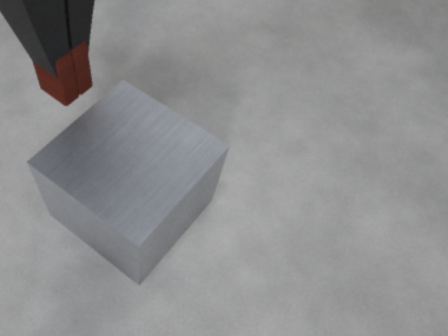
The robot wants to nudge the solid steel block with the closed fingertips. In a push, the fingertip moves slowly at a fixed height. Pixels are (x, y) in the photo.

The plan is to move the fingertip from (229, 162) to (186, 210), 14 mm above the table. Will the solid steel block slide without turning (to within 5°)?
No
